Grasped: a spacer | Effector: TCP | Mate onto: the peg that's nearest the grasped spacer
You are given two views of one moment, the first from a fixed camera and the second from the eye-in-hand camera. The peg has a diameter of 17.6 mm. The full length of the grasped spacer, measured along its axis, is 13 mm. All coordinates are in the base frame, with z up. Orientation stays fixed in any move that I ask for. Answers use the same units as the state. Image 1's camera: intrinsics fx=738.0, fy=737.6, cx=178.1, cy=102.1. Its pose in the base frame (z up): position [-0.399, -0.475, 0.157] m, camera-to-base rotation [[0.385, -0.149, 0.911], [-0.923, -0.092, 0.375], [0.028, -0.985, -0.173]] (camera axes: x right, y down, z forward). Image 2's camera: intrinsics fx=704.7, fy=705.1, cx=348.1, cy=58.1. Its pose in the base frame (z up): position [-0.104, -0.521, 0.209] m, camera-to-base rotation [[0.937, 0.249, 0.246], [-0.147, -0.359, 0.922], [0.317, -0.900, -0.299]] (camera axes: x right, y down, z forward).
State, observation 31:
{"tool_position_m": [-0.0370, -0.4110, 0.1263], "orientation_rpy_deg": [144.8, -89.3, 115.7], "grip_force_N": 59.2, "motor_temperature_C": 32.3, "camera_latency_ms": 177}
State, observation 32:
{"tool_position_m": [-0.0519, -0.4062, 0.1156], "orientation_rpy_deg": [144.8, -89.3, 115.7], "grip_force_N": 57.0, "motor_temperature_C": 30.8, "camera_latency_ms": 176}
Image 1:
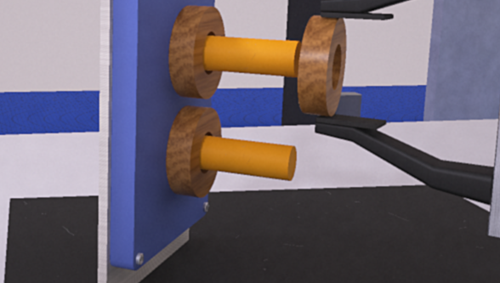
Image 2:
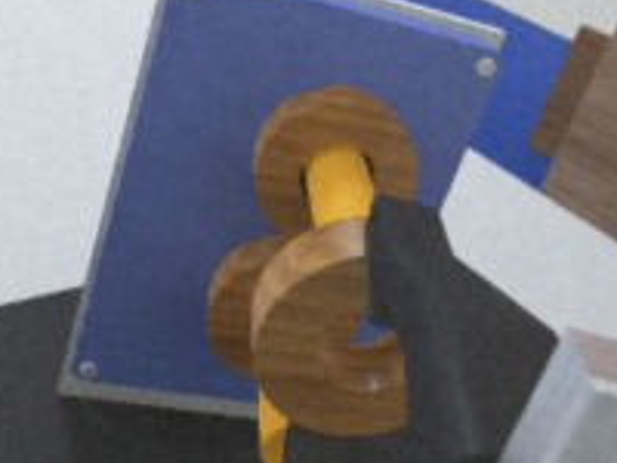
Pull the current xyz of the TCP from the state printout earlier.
[-0.0519, -0.4062, 0.1156]

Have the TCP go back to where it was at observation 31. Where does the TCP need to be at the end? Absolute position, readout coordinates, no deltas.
[-0.0370, -0.4110, 0.1263]
